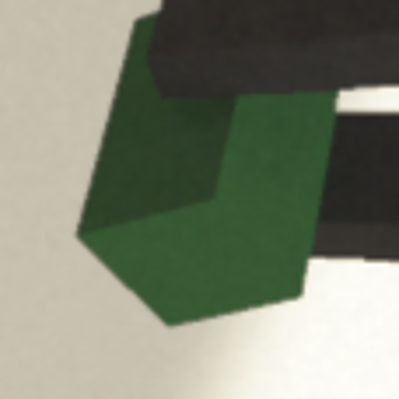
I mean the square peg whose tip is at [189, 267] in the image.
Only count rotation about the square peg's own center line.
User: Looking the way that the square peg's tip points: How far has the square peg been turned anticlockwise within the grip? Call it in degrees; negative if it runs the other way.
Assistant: -18

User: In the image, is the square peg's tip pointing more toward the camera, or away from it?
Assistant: toward
